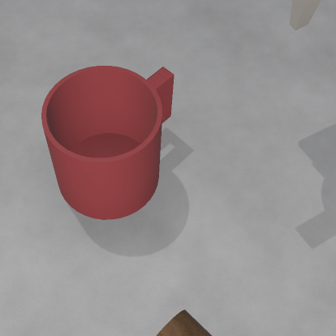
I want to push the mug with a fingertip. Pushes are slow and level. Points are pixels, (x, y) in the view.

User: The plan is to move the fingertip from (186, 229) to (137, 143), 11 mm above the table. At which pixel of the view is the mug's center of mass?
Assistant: (111, 146)

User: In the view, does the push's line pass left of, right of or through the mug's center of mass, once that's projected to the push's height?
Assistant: Right of it

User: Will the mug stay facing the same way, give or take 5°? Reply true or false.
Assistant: false
